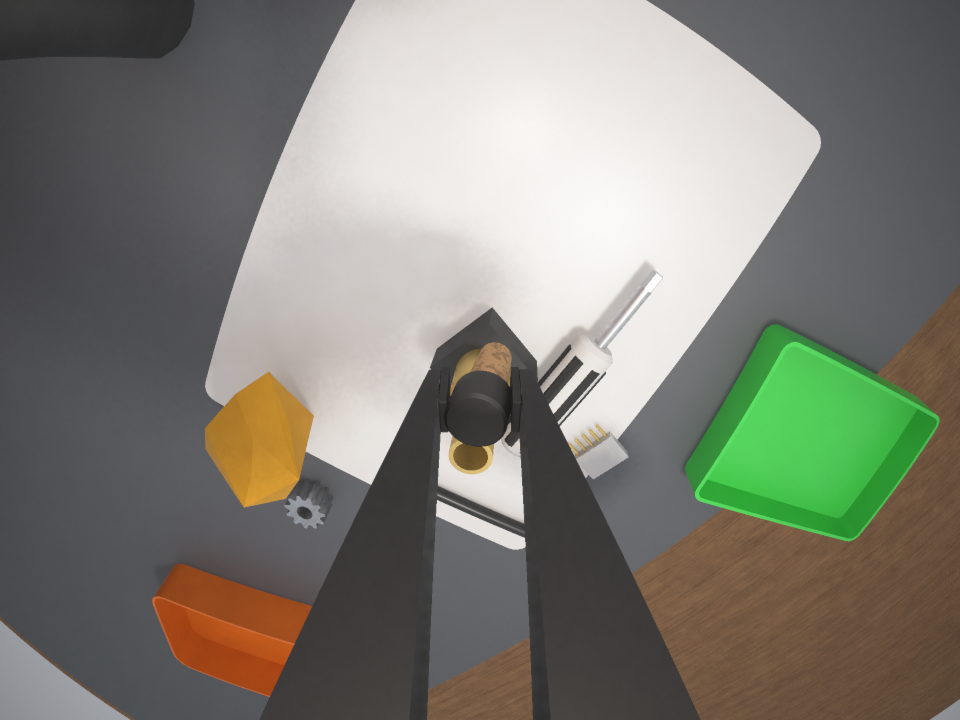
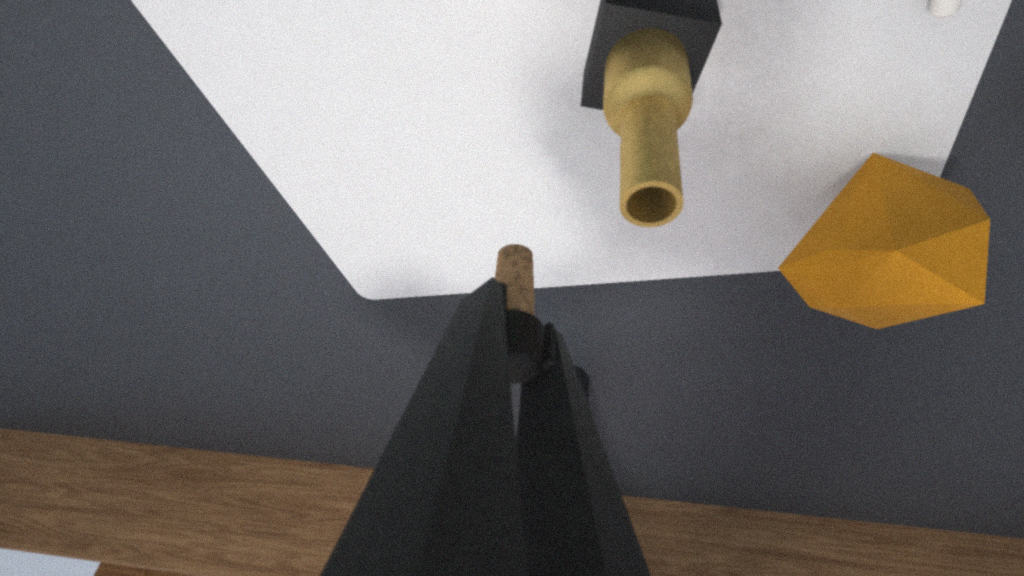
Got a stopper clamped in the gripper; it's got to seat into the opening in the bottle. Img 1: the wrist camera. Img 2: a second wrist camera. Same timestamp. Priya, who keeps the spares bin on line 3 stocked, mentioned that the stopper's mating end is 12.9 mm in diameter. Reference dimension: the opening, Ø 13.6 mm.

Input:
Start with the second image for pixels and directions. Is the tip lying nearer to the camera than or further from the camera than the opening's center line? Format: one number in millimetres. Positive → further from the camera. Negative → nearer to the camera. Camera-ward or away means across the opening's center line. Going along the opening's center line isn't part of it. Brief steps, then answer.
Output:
The second image: tip at [515, 255], opening at [651, 205]
The first image: tip at [495, 357], opening at [470, 456]
Let g be the gap along the axis, d the offset away from the second image's camera, and s the offset to the right in the second image
s ≈ -38.8 mm
In the second image it looks 12.5 mm out along the axis: 0.68 g + 0.72 d + 0.13 s = 12.5
In the first image it looks -34.9 mm out along the axis: 0.59 g - 0.45 d + 0.67 s = -34.9
Solving: g = 2.0 mm, d = 22.4 mm
Final answer: 22.4
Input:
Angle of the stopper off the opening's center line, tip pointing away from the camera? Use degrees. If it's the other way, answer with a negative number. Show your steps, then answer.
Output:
If it were straight, the stopper would be seen about 49° from end-on
It's seen about 51° from end-on
Its back end leans 51 - 49 = 2° further from the camera, so its tip points nearer to the camera
Final answer: -2
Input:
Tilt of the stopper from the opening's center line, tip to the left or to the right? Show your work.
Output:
Tip at [515, 255]
30 mm back along its center line: [511, 336]
If it were straight, that would be at [502, 334]
The difference has a component of 9.0 px to the right
At about 3.5 px/mm, that's 9.0 / 3.5 = 2.6 mm
Its back end leans asin(2.6 / 30) = 5° that way, so its tip points to the left
Final answer: Left
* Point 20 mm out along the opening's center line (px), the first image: [465, 488]
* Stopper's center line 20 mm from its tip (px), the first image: [486, 386]
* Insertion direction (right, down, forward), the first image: [0.08, -0.42, 0.90]
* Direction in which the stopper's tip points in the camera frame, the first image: [0.16, -0.45, 0.88]
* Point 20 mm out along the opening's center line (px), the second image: [653, 258]
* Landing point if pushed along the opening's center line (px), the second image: [516, 250]
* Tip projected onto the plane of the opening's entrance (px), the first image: [495, 354]
